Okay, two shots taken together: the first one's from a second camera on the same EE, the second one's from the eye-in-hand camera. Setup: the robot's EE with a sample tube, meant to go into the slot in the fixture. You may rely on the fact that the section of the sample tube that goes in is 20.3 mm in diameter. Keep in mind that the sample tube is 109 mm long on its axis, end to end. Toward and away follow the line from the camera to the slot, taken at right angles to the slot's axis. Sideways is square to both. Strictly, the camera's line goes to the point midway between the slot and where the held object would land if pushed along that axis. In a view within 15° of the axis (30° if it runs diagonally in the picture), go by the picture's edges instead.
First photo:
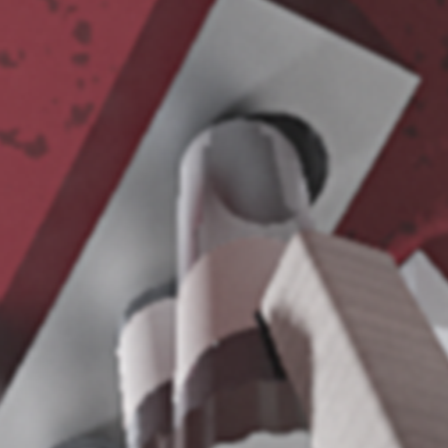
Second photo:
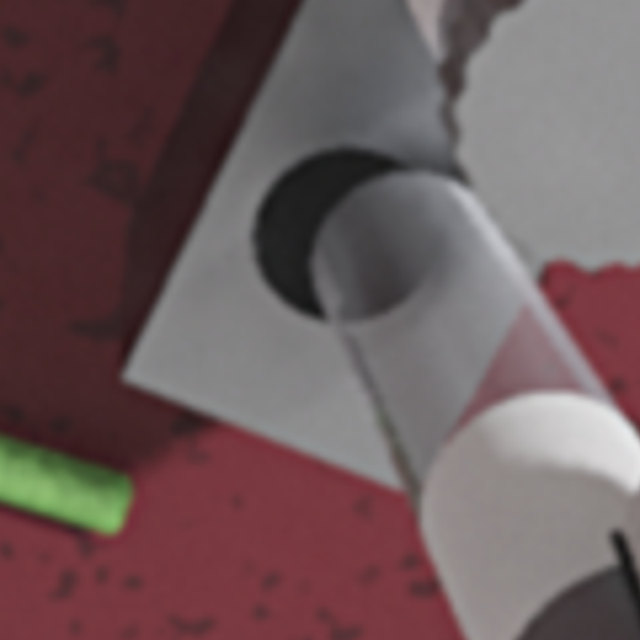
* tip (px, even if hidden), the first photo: [240, 175]
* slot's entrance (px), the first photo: [270, 169]
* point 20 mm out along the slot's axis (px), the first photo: [289, 214]
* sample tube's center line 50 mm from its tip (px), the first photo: [254, 297]
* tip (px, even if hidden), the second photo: [402, 255]
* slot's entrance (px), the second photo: [345, 236]
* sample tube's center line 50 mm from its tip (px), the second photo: [523, 477]
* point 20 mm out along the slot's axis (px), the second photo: [364, 305]
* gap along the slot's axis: 0.47 cm
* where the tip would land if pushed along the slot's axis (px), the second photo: [397, 240]
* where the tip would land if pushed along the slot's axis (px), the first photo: [237, 165]
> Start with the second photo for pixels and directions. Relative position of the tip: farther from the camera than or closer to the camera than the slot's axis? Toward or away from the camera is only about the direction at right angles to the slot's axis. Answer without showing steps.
farther
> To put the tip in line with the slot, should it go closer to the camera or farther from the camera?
closer
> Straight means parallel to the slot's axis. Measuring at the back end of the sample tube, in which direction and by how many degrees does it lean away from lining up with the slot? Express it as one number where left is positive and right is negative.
-4.7°
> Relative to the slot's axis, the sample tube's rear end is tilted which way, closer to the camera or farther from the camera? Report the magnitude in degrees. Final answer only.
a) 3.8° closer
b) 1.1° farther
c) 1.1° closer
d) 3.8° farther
d
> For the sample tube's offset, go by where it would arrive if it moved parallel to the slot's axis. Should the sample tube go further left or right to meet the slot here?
left
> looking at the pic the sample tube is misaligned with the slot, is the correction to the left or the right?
to the left
